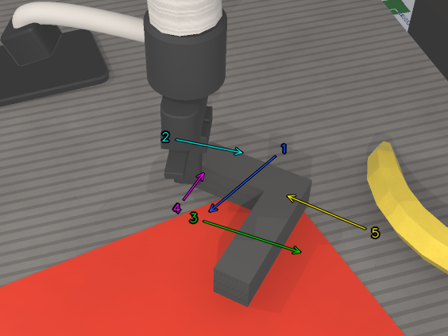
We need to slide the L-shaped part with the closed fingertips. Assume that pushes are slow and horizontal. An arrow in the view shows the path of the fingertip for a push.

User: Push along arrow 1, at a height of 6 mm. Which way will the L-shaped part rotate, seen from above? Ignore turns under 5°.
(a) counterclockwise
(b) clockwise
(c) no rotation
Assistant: a
